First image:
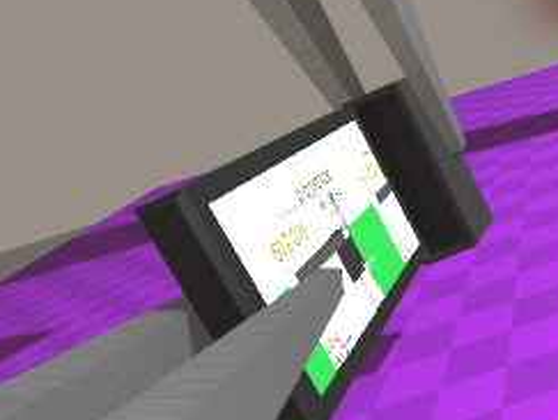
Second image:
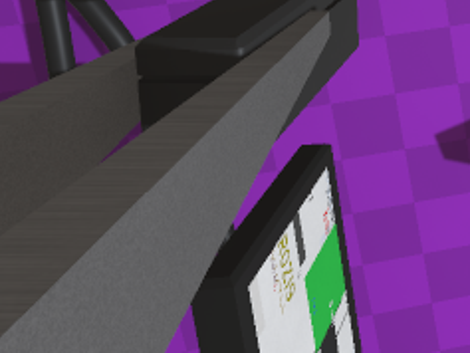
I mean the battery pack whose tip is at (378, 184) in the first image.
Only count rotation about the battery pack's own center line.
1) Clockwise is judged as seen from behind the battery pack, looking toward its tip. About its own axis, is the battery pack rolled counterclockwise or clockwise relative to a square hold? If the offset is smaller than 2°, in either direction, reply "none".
Counterclockwise
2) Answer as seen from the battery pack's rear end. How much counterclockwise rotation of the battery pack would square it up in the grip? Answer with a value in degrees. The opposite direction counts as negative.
-22.7
